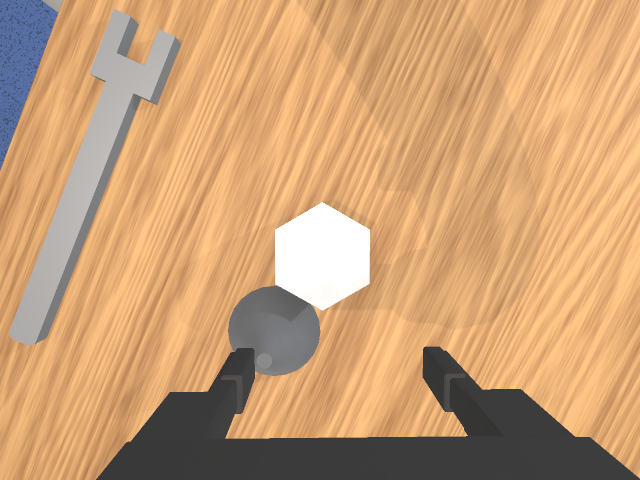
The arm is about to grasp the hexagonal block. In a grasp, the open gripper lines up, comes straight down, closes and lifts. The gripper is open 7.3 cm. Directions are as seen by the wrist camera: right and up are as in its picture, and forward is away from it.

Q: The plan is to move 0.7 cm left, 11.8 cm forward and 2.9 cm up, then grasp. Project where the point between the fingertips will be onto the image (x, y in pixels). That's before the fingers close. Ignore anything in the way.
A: [321, 272]

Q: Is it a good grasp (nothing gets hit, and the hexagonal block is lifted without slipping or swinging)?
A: Yes
